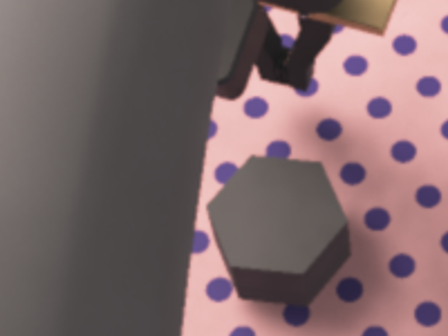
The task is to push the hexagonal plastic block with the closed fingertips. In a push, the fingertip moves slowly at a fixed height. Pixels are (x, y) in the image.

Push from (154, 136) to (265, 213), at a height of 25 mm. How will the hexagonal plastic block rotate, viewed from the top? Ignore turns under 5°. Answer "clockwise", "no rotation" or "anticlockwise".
no rotation

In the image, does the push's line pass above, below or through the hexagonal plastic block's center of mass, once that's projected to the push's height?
Through it

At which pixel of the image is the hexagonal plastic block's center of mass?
(279, 230)

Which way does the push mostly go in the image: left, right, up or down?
right
